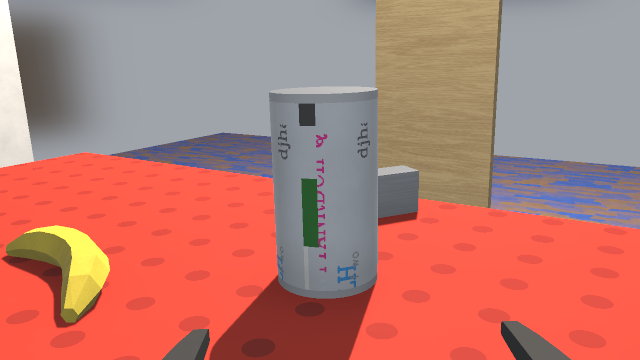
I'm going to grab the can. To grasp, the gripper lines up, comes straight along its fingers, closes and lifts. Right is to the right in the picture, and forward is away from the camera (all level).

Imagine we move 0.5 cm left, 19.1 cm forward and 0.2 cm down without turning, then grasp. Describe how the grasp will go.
It's held firmly, and lifts cleanly.

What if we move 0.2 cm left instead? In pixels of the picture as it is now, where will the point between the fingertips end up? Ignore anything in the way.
[349, 330]

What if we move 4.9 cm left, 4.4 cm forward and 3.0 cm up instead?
[208, 193]
